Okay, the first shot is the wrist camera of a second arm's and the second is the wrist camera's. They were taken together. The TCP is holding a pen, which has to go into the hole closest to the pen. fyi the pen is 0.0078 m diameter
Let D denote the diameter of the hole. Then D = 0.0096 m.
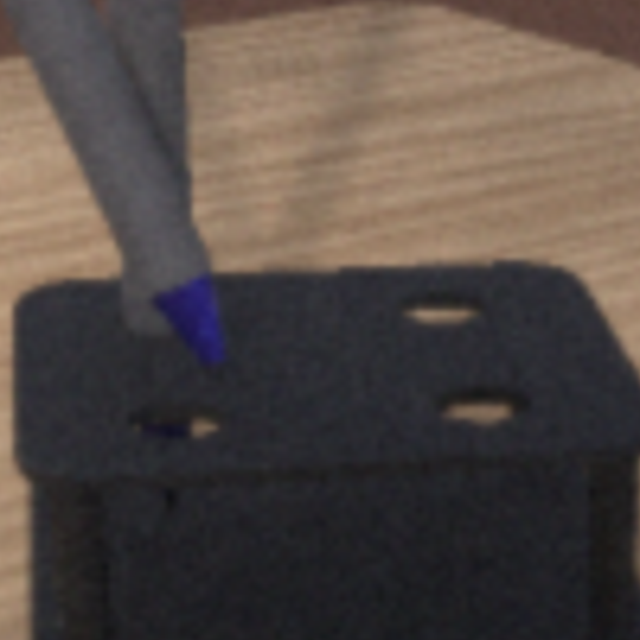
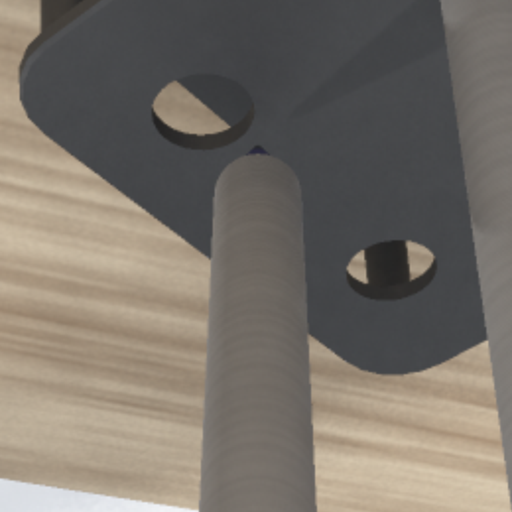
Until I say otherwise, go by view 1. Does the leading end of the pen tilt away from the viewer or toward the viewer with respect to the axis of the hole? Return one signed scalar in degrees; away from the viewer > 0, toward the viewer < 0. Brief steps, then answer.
If it were straight, the pen would be seen about 70° from end-on
It's seen about 83° from end-on
Its rear end leans 83 - 70 = 13° away from the viewer, so its leading end points toward the viewer
So: -13
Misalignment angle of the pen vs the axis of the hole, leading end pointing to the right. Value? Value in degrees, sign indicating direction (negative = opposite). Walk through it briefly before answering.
Leading end at (227, 387)
30 mm back along its center line: (94, 104)
If it were straight, that would be at (214, 88)
The difference has a component of 121.1 px to the left
At about 10.72 px/mm, that's 121.1 / 10.72 = 11.3 mm
Its rear end leans asin(11.3 / 30) = 22° that way, so its leading end points to the right
So: +22
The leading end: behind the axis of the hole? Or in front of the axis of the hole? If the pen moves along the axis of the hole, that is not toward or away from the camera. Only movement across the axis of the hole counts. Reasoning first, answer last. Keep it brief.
View 1: leading end at (227, 387), hole at (176, 418)
View 2: leading end at (257, 149), hole at (203, 112)
Let g be the gap along the axis, d the offset away from view 1's camera, and s the offset to the right in view 1
s ≈ 5.1 mm
In view 1 it looks 2.9 mm out along the axis: 0.93 g + 0.36 d = 2.9
In view 2 it looks 4.9 mm across the axis (right is positive): 0.81 d + 0.58 s = 4.9
Solving: g = 2.2 mm, d = 2.4 mm
So: Behind
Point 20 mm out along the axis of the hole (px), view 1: (166, 222)
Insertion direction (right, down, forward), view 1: [-0.02, 0.90, 0.43]
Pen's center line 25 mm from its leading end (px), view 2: (257, 261)
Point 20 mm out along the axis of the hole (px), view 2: (212, 283)
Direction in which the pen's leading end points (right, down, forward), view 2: [0.00, -0.62, 0.78]
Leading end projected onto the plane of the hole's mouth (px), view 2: (256, 131)
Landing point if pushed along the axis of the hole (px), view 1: (228, 408)
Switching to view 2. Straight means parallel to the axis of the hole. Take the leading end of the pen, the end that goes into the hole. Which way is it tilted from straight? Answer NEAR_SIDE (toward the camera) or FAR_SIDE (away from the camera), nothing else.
FAR_SIDE
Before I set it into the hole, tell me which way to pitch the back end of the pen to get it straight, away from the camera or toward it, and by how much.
Away from the camera by 26°
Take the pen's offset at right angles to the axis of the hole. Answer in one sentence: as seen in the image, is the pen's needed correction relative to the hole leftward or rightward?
Its needed correction is leftward.
